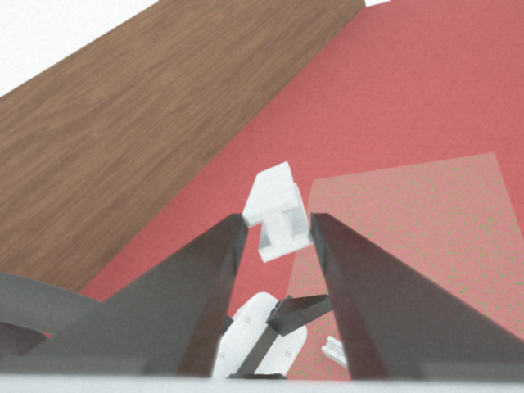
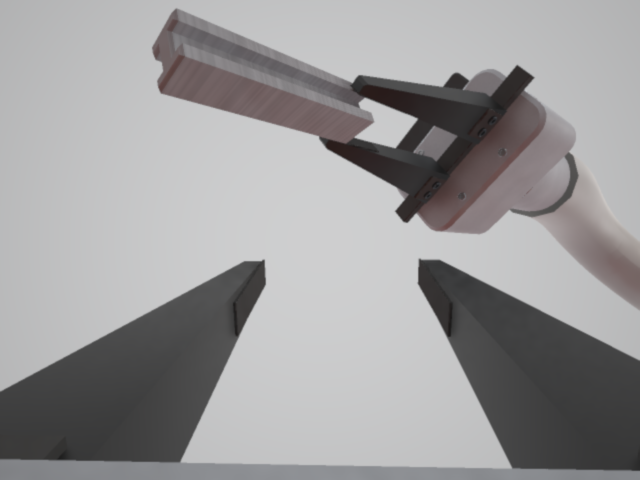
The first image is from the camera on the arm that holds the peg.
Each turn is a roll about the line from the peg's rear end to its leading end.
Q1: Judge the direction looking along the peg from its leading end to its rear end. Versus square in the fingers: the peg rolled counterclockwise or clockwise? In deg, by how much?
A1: clockwise, 22°

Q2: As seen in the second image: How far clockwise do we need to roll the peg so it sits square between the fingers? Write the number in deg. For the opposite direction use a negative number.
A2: -22

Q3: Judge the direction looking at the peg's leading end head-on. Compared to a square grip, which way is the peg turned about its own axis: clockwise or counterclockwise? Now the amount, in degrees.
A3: clockwise, 22°
